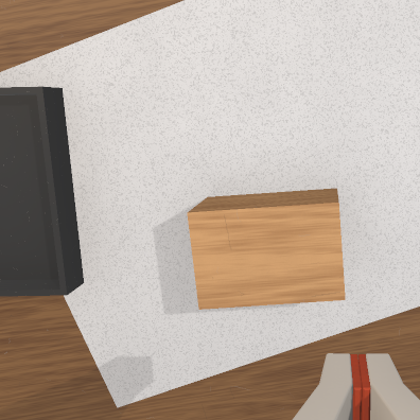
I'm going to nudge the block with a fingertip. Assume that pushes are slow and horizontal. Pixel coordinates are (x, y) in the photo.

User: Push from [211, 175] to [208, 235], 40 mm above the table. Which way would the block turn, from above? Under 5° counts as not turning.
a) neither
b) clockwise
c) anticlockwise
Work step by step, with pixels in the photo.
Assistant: In the photo, it goes mostly down.
The center of mass is at [272, 245]. Projected to the push's height, it's at [269, 251].
The push's line passes left of the center of mass.
Pushing down, left of the center of mass, turns it counterclockwise.
Answer: c
